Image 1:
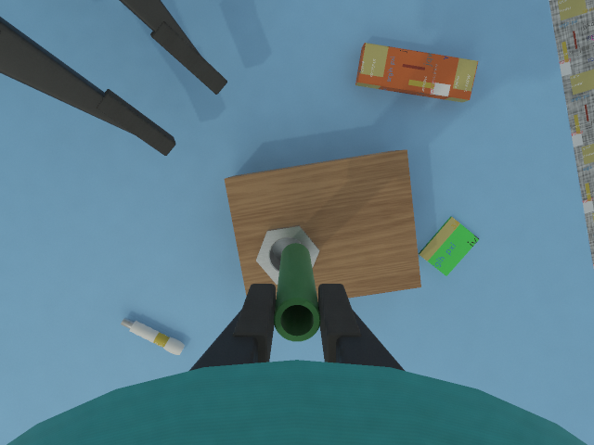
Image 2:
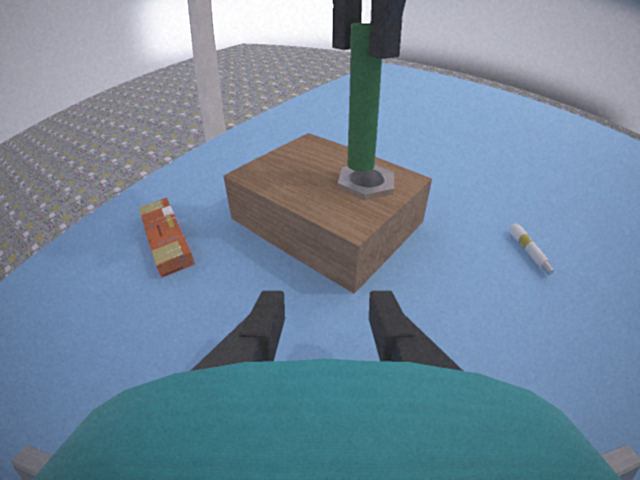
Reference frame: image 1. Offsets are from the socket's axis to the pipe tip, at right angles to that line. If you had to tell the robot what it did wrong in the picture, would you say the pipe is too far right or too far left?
I'd say it's too far right.
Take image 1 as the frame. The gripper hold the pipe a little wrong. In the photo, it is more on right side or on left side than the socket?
Right side
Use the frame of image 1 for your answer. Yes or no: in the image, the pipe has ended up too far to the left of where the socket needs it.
No
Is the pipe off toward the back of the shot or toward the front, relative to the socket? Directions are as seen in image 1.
Toward the front
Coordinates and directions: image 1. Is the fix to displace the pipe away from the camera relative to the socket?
Yes
